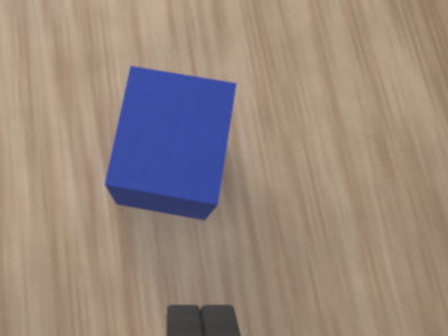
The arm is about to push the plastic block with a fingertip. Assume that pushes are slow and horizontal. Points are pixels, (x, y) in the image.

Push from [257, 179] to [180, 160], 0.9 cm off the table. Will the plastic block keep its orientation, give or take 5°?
Yes
